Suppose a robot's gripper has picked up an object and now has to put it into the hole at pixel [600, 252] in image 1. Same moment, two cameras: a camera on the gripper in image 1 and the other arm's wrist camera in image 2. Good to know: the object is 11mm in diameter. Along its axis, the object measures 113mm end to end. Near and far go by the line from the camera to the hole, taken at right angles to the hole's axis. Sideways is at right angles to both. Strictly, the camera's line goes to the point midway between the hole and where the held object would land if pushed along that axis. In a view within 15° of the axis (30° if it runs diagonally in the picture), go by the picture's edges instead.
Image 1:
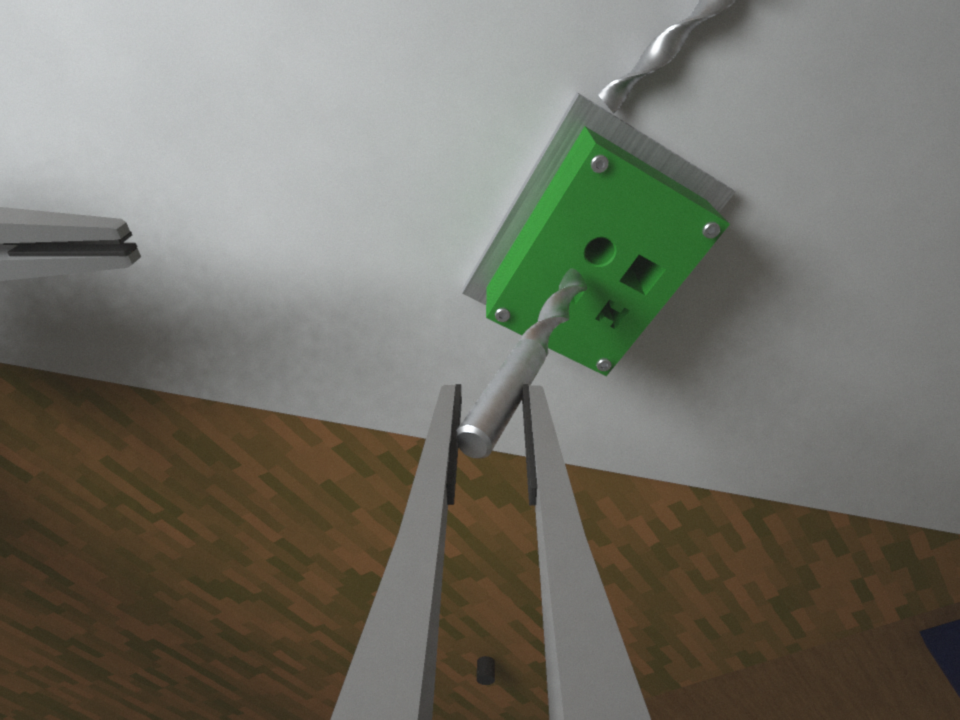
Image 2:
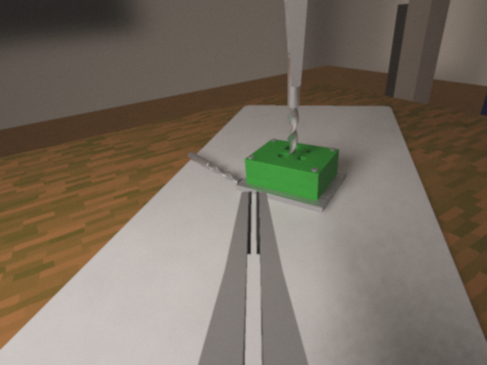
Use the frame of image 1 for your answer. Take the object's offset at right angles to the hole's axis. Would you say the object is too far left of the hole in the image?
Yes
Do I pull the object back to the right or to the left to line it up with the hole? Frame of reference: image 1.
right
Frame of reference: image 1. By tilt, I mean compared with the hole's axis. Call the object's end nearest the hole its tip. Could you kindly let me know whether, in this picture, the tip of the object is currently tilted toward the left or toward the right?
The tip is tilted toward the right.
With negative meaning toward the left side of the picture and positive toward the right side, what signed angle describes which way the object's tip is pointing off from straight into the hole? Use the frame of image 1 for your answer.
+19°
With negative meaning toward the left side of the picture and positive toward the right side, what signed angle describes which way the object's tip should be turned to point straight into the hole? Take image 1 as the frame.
-19°
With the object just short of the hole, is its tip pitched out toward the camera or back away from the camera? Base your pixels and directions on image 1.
Back away from the camera
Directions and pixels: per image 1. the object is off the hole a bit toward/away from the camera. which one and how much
away, 5.1 mm
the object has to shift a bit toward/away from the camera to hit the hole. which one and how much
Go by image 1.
toward, 5.1 mm
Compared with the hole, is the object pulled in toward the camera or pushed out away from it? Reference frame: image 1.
Pushed out
